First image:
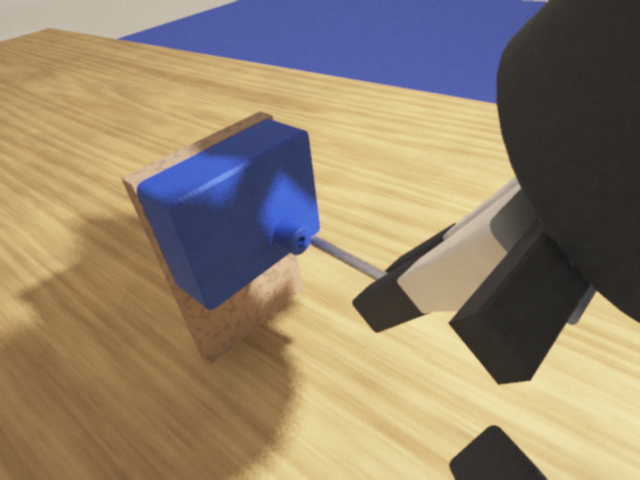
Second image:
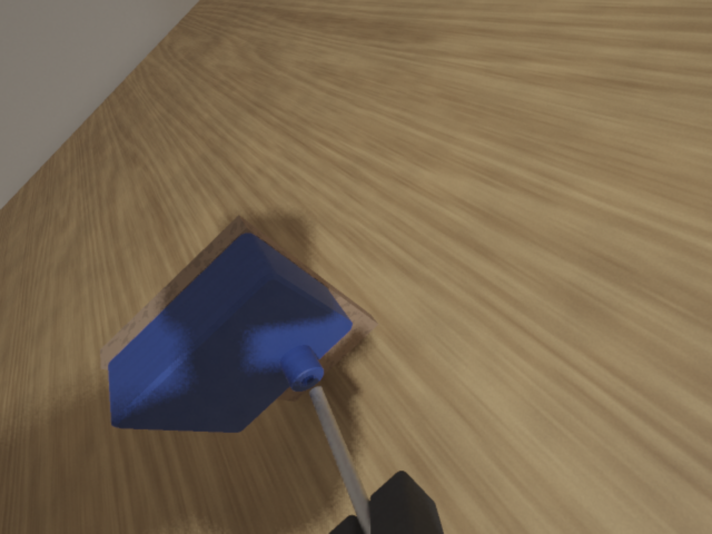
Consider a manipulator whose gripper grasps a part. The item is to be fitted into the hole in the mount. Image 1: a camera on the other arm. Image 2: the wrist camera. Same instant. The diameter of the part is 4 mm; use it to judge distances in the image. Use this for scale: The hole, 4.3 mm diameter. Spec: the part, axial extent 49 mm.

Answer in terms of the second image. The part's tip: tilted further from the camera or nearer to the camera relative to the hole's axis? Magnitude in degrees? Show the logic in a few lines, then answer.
If it were straight, the part would be seen about 65° from end-on
It's seen about 63° from end-on
Its tail end leans 65 - 63 = 2° nearer to the camera, so its tip points further from the camera
Answer: Further, 2°
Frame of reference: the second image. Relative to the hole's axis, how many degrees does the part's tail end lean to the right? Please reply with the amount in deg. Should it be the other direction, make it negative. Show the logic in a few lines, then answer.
Tip at x=315, y=390
30 mm back along its center line: x=360, y=500
If it were straight, that would be at x=370, y=493
The difference has a component of 12.3 px to the left
At about 4.45 px/mm, that's 12.3 / 4.45 = 2.8 mm
Its tail end leans asin(2.8 / 30) = 5° that way, so its tip points to the right
Answer: -5
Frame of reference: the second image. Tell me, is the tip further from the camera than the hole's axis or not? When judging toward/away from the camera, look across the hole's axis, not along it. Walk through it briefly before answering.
The second image: tip at x=315, y=390, hole at x=308, y=380
The first image: tip at x=314, y=240, hole at x=301, y=242
Let g be the gap along the axis, d the offset away from the second image's camera, and s the offset to the right in the second image
s ≈ 0.5 mm
In the second image it looks 3.6 mm out along the axis: 0.89 g + 0.46 d = 3.6
In the first image it looks -2.6 mm across the axis (down is positive): 0.89 d - 0.46 s = -2.6
Solving: g = 5.4 mm, d = -2.7 mm
Answer: No
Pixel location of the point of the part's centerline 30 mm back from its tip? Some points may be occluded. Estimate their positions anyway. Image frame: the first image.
x=377, y=274
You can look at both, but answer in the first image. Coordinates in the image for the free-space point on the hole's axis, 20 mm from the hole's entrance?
x=342, y=263
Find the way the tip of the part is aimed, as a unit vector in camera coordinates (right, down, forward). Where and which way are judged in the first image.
[-0.67, -0.37, 0.64]
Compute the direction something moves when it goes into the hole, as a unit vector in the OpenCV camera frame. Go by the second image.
[-0.52, -0.59, 0.62]
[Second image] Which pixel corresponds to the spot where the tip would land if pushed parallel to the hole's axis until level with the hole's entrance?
x=307, y=376
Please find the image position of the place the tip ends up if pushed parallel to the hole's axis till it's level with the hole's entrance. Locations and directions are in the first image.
x=303, y=235
